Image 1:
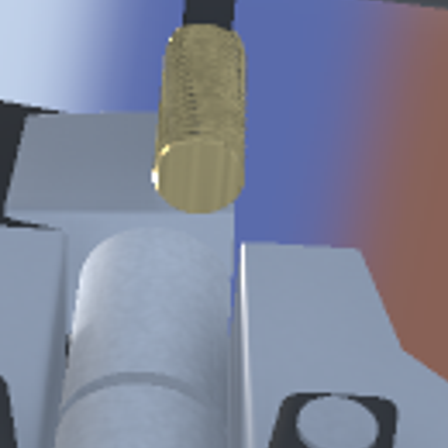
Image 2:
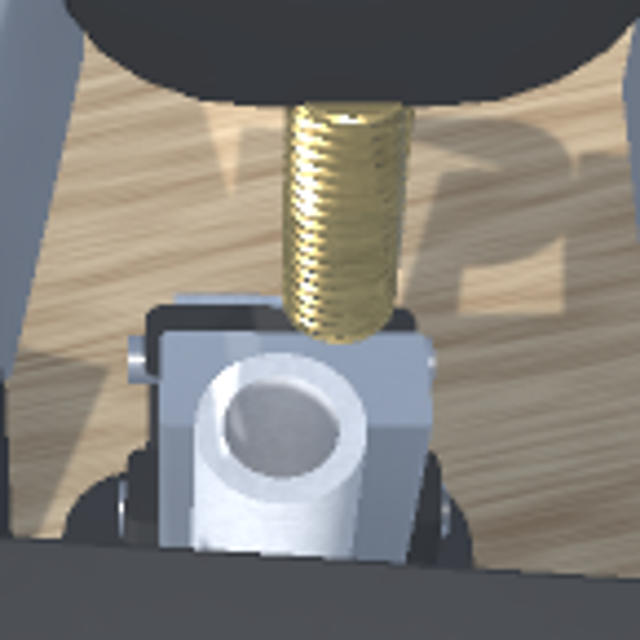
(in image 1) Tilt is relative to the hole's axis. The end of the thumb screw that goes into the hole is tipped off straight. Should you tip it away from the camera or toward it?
away

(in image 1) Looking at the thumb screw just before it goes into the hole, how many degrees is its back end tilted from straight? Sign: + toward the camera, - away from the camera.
-1.8°

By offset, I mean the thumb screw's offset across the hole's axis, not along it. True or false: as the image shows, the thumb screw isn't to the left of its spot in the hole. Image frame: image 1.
True

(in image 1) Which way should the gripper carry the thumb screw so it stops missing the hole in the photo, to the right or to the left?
It should carry it to the left.

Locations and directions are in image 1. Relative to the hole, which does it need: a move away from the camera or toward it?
away

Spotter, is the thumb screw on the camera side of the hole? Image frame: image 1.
Yes
